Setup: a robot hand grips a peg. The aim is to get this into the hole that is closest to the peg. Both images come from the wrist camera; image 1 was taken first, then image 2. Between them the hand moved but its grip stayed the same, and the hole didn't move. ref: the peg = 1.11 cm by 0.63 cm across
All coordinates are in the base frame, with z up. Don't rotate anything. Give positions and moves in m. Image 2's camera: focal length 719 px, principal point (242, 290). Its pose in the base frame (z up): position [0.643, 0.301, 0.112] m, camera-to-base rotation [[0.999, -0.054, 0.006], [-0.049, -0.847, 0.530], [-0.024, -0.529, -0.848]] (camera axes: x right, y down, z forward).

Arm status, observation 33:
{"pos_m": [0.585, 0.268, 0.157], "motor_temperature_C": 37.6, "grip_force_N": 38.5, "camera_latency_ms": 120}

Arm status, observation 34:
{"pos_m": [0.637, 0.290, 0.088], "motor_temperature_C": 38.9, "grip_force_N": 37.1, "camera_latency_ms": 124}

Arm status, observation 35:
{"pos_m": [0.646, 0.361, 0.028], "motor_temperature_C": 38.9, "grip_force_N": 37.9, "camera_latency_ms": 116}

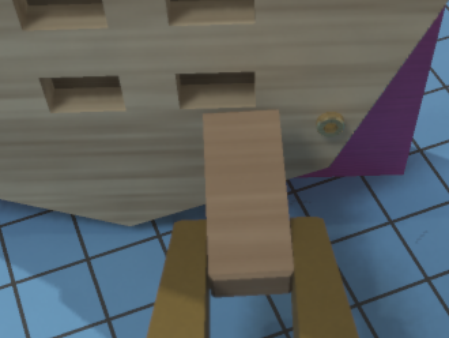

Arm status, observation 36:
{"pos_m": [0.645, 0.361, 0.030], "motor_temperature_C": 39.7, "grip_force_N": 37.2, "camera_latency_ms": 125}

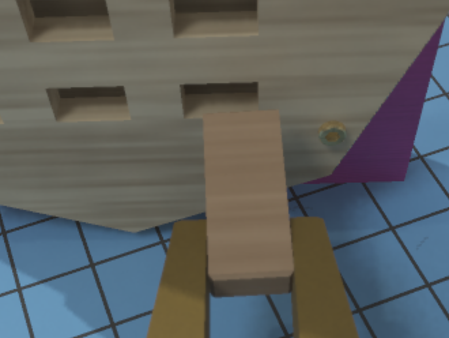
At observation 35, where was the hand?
[0.646, 0.361, 0.028]
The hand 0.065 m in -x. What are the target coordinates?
[0.580, 0.361, 0.030]
